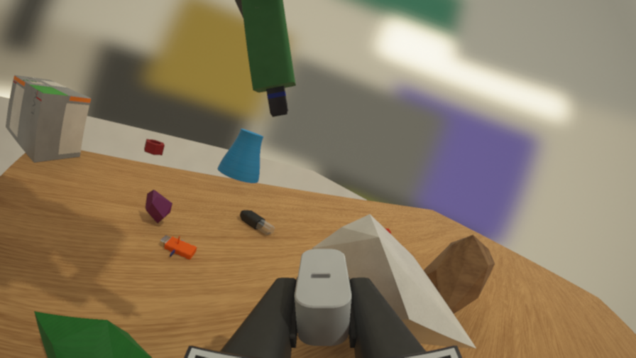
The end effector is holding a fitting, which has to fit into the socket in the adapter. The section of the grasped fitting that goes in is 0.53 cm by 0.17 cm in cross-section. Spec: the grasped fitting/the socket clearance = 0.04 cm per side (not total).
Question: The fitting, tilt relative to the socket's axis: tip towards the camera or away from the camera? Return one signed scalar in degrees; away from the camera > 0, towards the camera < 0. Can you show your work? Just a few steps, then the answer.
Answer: Tip at (279, 115)
30 mm back along its center line: (265, 19)
If it were straight, that would be at (281, 20)
The difference has a component of 3.0 px towards the camera
At about 1.43 px/mm, that's 3.0 / 1.43 = 2.1 mm
Its rear end leans asin(2.1 / 30) = 4° that way, so its tip points away from the camera
Answer: 4

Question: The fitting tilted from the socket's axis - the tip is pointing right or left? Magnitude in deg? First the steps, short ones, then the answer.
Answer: Tip at (279, 115)
30 mm back along its center line: (265, 19)
If it were straight, that would be at (281, 20)
The difference has a component of 15.8 px left
At about 3.35 px/mm, that's 15.8 / 3.35 = 4.7 mm
Its rear end leans asin(4.7 / 30) = 9° that way, so its tip points right
Answer: right, 9°

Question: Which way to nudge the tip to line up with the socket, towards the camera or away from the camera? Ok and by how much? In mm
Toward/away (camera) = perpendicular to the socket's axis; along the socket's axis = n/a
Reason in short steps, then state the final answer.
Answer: Tip at (279, 115), socket at (320, 275)
Gap along the axis ≈ 47.8 mm
Pushed straight in, it lands at (285, 267)
Its miss has a component of 9.2 px away from the camera
Scale that way ≈ 1.63 px/mm
Offset = 9.2 / 1.63 = 5.6 mm
Answer: towards, 5.6 mm
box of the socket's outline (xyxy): [310, 273, 329, 277]
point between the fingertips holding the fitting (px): (263, 1)
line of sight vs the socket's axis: 57°
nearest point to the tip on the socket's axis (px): (319, 113)
